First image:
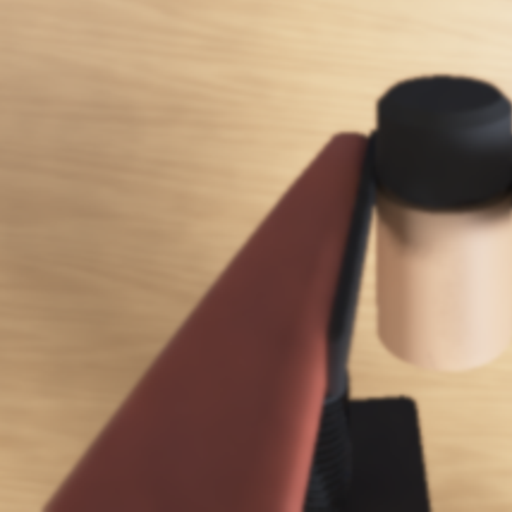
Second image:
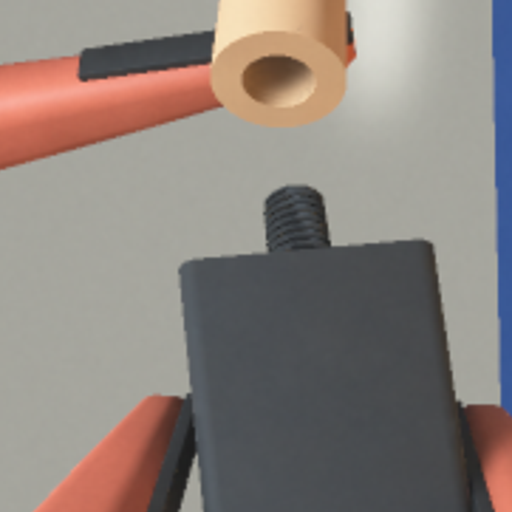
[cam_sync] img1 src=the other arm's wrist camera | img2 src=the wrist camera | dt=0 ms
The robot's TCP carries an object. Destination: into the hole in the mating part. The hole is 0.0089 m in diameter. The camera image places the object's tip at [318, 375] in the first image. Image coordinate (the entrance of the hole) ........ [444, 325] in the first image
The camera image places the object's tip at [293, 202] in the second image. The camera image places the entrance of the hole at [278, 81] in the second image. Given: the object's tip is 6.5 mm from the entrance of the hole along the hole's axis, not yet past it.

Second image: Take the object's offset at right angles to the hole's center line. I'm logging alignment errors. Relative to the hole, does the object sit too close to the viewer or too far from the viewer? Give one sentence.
It sits too far from the viewer.

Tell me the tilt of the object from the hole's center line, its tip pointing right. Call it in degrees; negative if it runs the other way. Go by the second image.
-8

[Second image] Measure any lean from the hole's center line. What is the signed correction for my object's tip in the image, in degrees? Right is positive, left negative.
8°

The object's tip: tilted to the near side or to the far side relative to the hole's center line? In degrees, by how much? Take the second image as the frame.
1° to the far side

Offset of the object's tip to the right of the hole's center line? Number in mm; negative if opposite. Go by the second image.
2.7

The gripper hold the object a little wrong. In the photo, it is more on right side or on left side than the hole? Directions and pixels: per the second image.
Right side

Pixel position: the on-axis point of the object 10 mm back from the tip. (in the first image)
[319, 445]

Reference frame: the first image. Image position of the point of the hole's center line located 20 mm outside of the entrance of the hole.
[444, 482]

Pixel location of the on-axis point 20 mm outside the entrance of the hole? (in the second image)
[269, 214]

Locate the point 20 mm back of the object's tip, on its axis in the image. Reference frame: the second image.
[310, 340]

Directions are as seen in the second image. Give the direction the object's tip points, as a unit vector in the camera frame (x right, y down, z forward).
[-0.10, -0.74, 0.67]

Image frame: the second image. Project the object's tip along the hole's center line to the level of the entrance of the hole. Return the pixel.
[295, 163]

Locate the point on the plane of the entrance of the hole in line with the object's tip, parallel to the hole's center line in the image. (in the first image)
[317, 324]

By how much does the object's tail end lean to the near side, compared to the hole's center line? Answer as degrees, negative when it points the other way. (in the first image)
-8

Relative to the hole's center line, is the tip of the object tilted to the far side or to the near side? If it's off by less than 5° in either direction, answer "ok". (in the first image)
Near side
